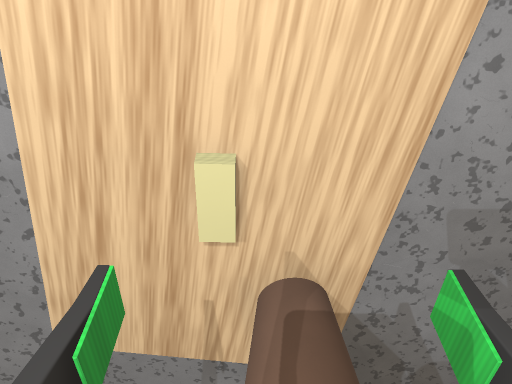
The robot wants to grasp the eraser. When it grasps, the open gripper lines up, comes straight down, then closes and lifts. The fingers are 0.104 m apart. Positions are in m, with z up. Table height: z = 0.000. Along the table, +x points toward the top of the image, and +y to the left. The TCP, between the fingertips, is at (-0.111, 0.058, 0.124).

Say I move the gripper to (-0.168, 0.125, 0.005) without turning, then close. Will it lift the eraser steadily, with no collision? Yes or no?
Yes

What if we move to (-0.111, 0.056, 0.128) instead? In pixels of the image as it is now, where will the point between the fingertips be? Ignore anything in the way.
(289, 300)

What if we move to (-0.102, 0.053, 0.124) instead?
(298, 270)

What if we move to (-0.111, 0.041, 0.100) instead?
(323, 241)
